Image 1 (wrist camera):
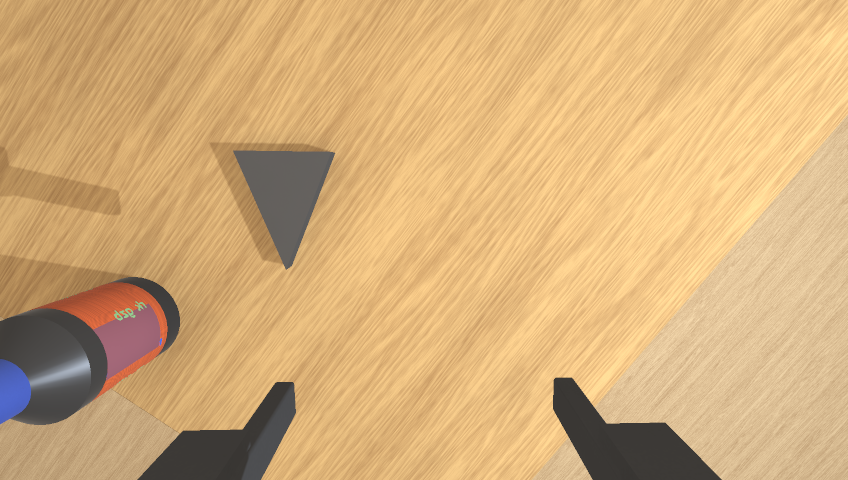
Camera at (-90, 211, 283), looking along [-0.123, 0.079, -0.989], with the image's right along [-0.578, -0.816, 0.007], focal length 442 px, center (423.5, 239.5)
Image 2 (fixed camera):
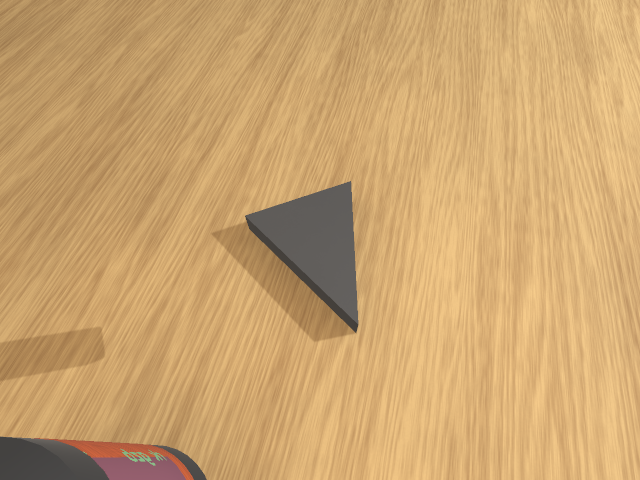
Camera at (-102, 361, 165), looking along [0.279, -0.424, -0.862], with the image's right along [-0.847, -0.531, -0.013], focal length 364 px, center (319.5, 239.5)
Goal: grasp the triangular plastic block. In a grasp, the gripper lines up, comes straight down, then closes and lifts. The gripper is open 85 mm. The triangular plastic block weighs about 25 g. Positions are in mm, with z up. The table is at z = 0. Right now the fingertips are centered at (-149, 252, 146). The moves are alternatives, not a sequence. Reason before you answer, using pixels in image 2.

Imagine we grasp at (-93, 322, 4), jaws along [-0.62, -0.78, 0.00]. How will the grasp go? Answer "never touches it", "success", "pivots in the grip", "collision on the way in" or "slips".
Open fingertips: (259, 386) and (441, 319)
Their height above the table: 4 mm
Way in: clear.
Between the pads: nothing. They close 2 mm to the side of it.
Answer: never touches it

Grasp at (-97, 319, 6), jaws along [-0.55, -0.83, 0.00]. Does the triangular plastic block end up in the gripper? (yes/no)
Open fingertips: (274, 394) and (450, 310)
Their height above the table: 6 mm
Way in: clear.
Between the pads: nothing. They close 4 mm to the side of it.
Answer: no

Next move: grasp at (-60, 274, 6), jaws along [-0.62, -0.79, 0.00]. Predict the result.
Open fingertips: (264, 260) and (419, 210)
Their height above the table: 6 mm
Way in: clear.
The fingers overlap it by 6 mm from their tips.
Width at the pads: 41 mm
Once gripped, the pads press on it about 20° from head-on.
Weight: about 25 g
Center of mass: (316, 241), 1 mm horizontally from the middle of where it's gripped
The pads can hold that.
Answer: It's held firmly, and lifts cleanly.

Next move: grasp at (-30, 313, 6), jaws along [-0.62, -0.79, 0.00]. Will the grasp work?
Open fingertips: (163, 293) and (332, 239)
Their height above the table: 6 mm
Way in: a finger hits the triangular plastic block at (338, 240).
Answer: No
